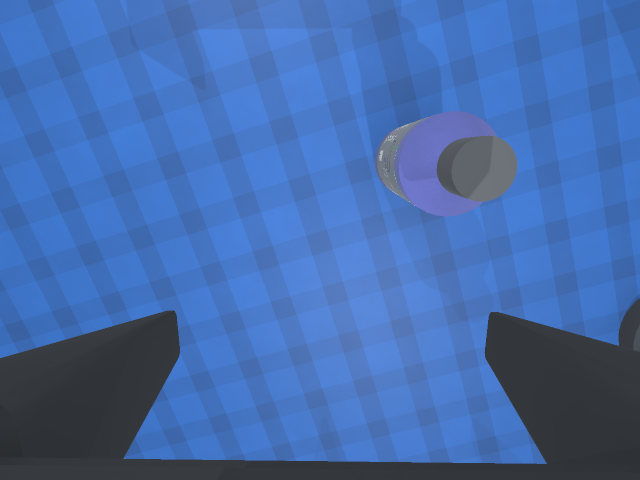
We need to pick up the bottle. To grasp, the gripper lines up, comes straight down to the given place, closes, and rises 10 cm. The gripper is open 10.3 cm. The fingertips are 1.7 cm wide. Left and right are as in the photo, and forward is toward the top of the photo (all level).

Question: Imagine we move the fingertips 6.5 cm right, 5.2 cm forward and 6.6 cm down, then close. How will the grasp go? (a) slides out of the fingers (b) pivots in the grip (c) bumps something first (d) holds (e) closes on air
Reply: d
